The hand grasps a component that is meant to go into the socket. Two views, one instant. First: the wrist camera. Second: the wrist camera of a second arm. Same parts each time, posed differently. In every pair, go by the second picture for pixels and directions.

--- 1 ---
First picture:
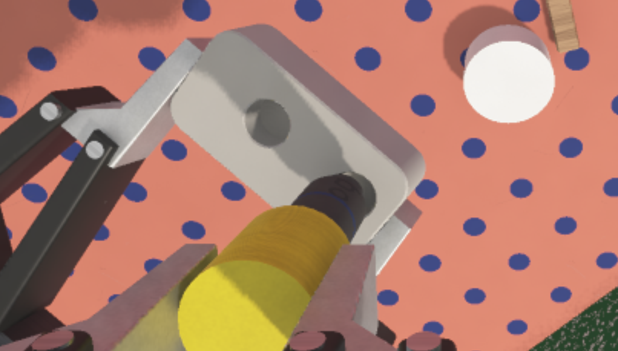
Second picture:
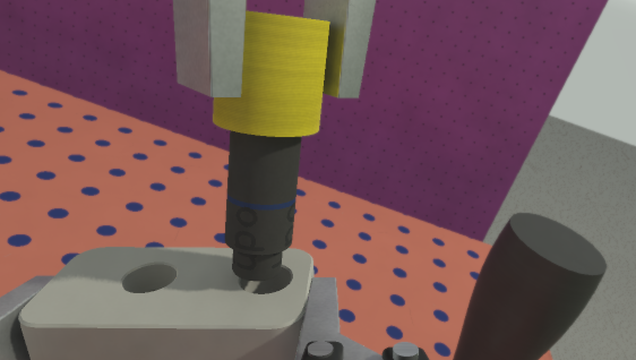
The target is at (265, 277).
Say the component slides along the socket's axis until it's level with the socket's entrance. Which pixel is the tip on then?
(257, 278)

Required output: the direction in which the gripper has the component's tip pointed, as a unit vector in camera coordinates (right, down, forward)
[-0.12, 0.96, 0.27]

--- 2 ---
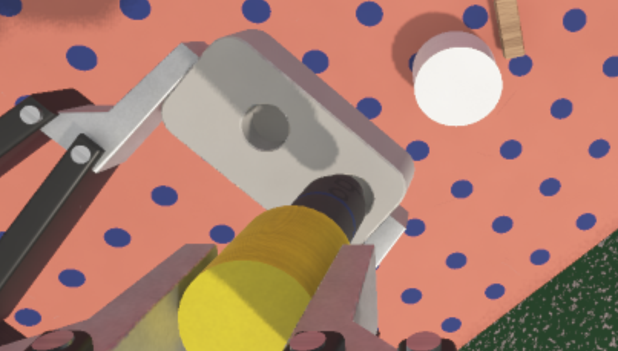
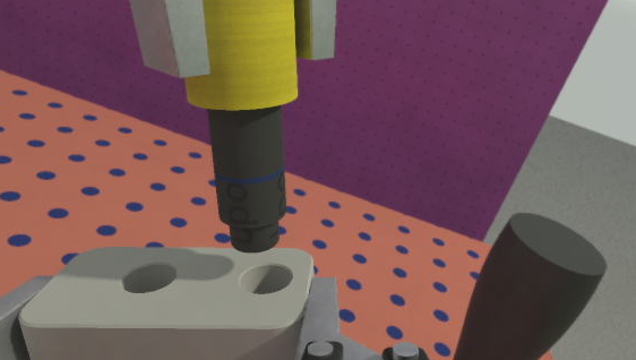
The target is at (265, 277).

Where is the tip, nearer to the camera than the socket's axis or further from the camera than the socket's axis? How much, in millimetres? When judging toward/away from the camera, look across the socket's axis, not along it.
3 mm further

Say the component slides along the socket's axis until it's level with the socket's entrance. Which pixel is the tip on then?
(257, 270)

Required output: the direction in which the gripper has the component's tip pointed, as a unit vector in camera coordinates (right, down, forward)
[-0.01, 0.93, 0.37]

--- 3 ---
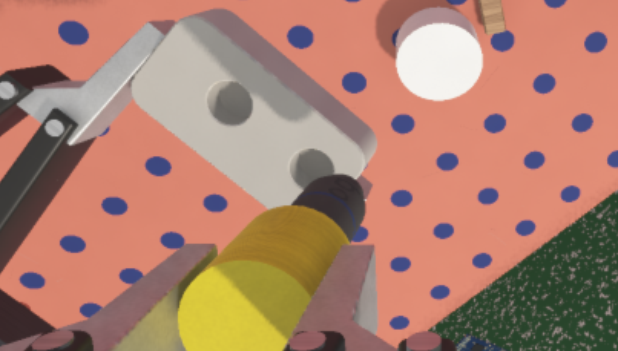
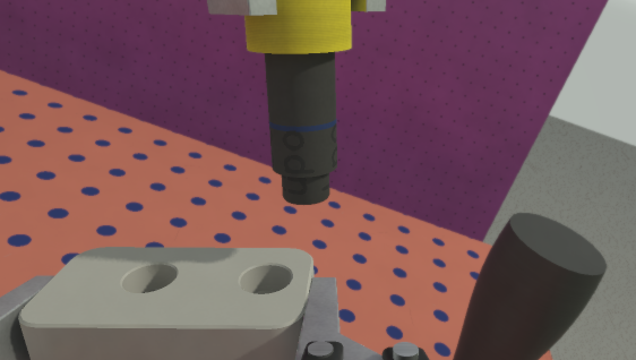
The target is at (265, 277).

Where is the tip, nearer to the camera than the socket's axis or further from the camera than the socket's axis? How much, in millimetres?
7 mm further

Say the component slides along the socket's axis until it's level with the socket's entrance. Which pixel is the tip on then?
(308, 257)

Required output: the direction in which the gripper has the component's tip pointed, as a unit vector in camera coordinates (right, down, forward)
[0.01, 0.95, 0.32]
